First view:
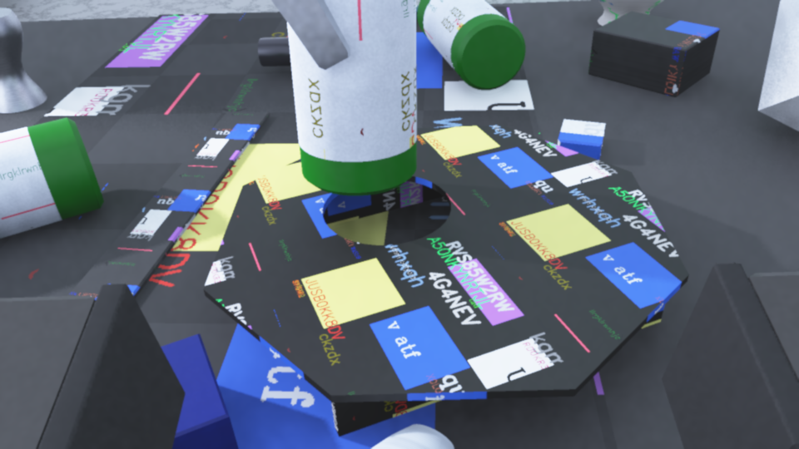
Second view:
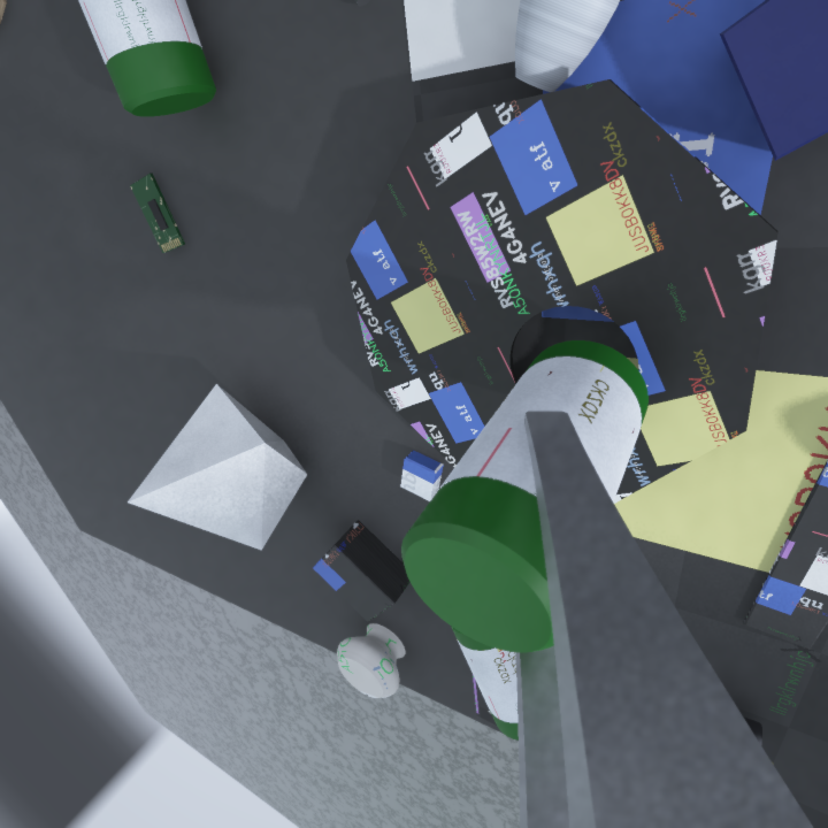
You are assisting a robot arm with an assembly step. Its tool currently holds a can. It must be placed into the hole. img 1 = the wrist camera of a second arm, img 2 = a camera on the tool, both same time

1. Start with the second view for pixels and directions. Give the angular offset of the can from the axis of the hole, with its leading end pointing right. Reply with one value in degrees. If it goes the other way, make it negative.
0
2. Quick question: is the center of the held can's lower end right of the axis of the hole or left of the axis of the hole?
Right
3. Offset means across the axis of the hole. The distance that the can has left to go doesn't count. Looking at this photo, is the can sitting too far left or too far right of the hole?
It's sitting too far right.
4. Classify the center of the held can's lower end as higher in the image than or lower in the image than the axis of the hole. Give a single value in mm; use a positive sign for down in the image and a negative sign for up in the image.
0.1
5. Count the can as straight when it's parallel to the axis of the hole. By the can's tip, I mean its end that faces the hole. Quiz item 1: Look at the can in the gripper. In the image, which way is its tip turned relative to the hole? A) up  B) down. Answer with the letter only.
A
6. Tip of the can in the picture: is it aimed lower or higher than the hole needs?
higher
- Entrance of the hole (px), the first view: (386, 206)
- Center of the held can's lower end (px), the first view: (359, 173)
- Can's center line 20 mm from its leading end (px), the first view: (356, 112)
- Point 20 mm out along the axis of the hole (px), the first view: (383, 151)
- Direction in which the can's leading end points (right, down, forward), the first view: [0.02, 0.87, 0.49]
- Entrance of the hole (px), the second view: (570, 367)
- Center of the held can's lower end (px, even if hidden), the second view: (585, 390)
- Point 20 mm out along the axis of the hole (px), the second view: (551, 395)
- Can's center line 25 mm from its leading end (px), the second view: (559, 439)
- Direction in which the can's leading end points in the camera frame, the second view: [0.51, -0.55, 0.66]
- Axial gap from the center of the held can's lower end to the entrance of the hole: 11.9 mm
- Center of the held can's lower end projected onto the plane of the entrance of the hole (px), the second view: (595, 374)
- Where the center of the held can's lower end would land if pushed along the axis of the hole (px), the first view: (362, 204)
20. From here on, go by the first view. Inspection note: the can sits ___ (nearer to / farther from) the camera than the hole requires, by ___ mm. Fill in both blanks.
Farther from, 2.3 mm
